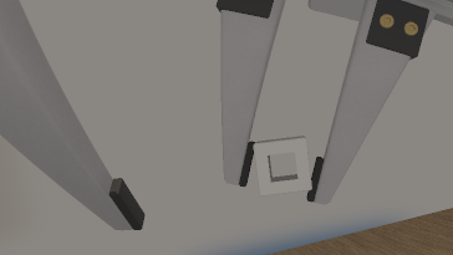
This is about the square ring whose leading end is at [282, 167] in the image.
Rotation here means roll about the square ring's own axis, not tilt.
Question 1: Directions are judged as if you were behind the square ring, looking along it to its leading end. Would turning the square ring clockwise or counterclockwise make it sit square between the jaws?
Counterclockwise
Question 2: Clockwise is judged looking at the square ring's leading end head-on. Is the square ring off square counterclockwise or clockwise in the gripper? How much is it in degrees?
Counterclockwise, 20 degrees
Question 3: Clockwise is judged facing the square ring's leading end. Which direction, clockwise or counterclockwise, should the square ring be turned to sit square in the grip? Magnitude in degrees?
Clockwise, 20 degrees
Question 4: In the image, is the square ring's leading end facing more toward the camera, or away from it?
Toward
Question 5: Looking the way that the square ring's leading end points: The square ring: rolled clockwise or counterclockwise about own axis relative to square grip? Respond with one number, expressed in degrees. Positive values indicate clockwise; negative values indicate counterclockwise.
20
